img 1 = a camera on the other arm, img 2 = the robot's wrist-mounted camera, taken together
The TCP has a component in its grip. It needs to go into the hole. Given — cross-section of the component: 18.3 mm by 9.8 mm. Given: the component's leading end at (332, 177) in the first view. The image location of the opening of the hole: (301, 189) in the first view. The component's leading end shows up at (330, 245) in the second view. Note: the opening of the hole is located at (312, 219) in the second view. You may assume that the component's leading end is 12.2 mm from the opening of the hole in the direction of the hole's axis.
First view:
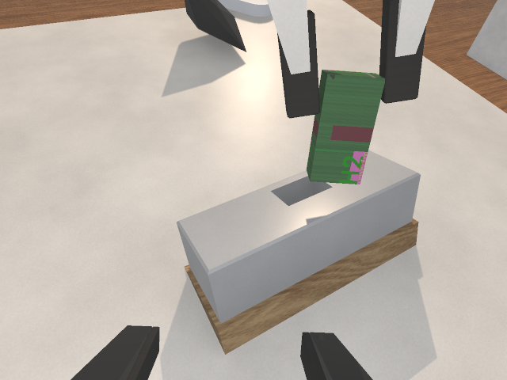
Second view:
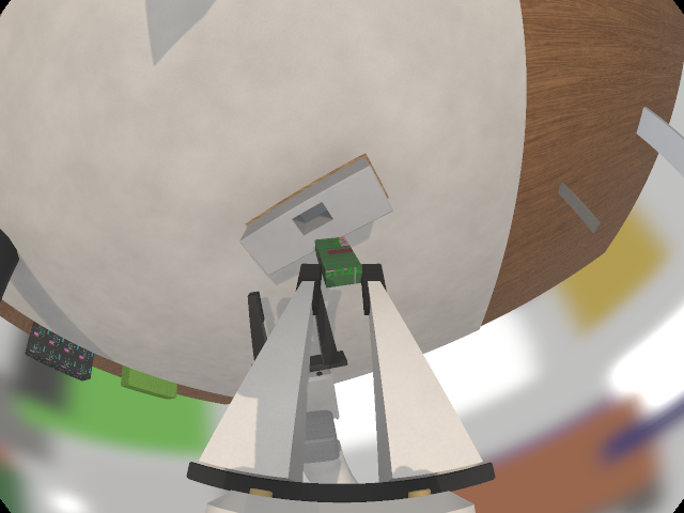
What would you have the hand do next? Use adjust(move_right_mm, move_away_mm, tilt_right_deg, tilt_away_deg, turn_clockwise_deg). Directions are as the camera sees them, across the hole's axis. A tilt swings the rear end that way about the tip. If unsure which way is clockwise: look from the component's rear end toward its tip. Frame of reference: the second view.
adjust(-11.4, -11.6, -10, 6, -29)
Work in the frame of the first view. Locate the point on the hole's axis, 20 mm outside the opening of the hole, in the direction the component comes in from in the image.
(299, 146)
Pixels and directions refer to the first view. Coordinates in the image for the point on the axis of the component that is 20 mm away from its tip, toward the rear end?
(342, 125)
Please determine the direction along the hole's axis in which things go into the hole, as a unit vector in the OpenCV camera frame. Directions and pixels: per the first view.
[0.11, 0.83, 0.54]
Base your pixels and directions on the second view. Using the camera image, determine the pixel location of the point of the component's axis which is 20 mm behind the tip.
(336, 260)
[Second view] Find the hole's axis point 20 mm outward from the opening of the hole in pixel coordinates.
(311, 234)
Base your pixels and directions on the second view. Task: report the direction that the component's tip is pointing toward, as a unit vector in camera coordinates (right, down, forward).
[-0.23, -0.46, 0.86]
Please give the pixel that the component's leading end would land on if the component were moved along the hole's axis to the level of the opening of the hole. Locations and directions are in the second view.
(329, 235)
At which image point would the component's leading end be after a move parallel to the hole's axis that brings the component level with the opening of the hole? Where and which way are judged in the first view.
(331, 203)
